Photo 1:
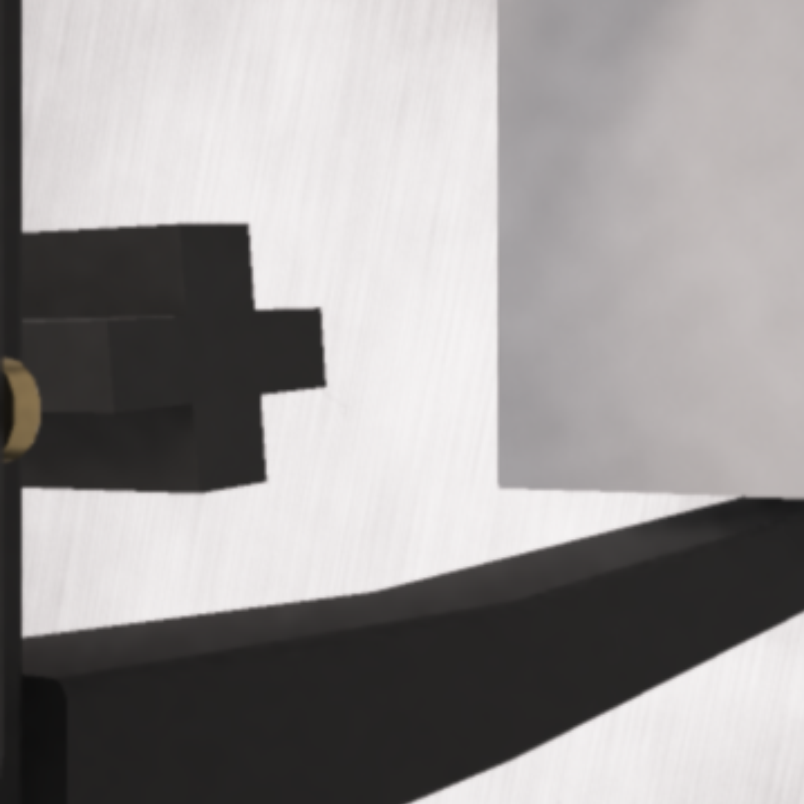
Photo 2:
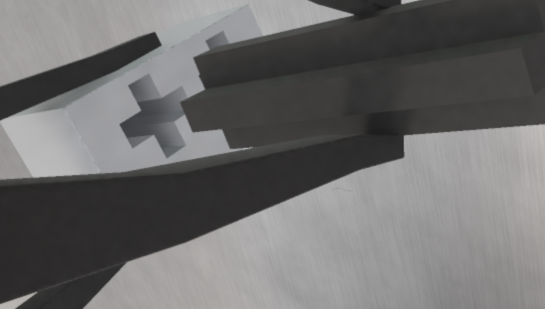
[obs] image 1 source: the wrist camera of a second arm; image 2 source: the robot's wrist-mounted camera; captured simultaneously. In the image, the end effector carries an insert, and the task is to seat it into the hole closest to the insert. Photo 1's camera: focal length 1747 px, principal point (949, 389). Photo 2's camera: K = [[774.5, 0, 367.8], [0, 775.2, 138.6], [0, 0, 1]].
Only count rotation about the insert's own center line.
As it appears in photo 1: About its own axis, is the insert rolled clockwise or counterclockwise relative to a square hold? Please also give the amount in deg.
24 degrees clockwise
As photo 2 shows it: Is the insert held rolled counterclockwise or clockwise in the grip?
Counterclockwise
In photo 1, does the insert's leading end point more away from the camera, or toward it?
Toward
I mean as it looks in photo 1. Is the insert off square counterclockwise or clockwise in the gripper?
Clockwise
